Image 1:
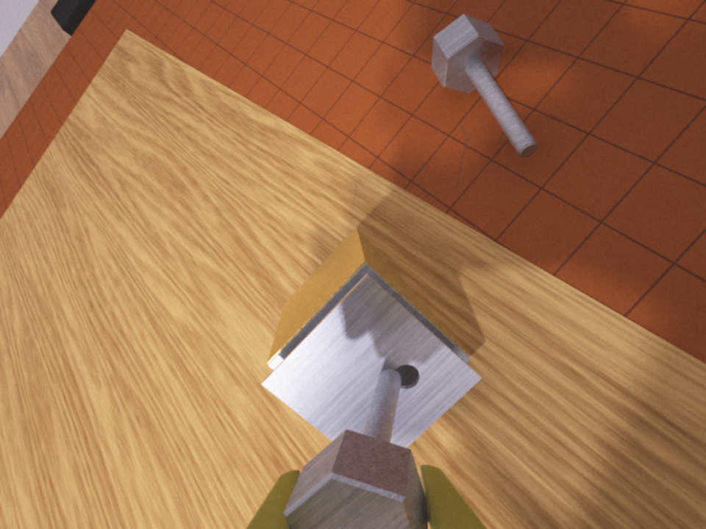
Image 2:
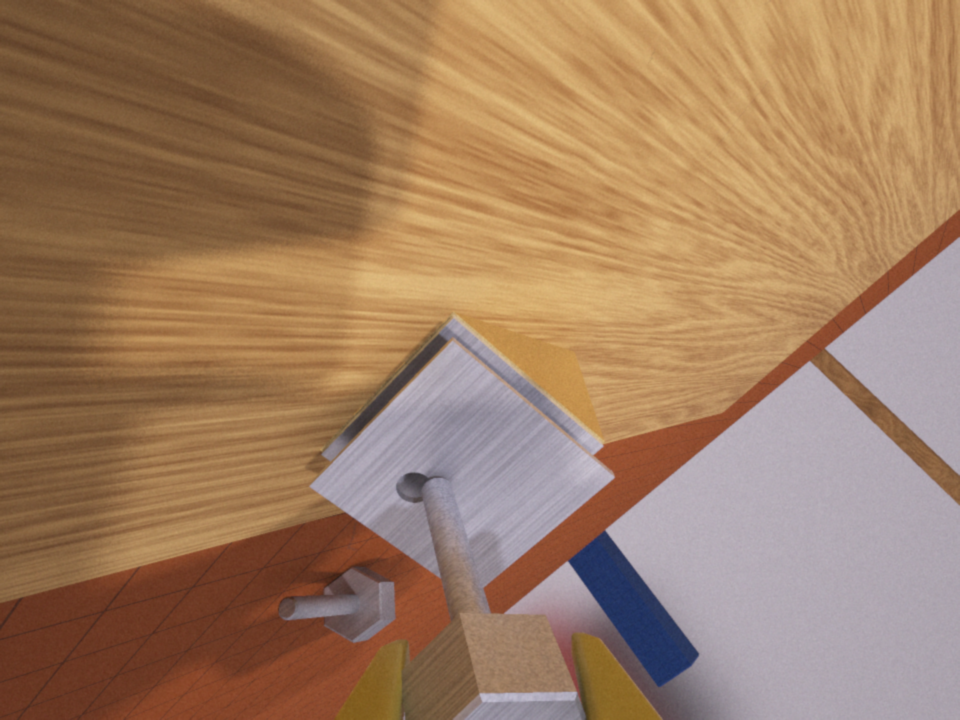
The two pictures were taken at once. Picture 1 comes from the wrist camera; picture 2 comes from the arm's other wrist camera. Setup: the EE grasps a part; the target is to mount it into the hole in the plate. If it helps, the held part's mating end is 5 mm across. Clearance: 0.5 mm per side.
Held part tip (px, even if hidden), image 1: (390, 378)
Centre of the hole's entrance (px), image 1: (406, 376)
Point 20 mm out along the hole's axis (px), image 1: (419, 427)
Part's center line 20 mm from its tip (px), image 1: (378, 428)
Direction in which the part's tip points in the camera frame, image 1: [0.19, -0.23, 0.95]
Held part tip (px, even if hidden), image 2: (436, 489)
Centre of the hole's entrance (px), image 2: (414, 487)
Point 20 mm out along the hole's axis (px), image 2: (403, 574)
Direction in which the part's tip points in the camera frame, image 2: [-0.20, -0.40, 0.89]
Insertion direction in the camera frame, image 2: [-0.01, -0.41, 0.91]
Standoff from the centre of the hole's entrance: 0.5 mm
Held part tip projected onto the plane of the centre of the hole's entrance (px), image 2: (436, 487)
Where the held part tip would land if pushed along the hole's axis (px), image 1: (390, 377)
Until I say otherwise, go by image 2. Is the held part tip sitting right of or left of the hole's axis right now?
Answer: Right
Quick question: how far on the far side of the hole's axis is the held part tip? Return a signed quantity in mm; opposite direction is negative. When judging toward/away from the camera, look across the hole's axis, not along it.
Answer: -0.4
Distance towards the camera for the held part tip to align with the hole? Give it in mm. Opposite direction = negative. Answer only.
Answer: -0.4
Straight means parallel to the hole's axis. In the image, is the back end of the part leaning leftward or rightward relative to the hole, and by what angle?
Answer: Rightward, 11°
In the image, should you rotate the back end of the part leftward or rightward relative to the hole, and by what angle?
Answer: Leftward, 11°
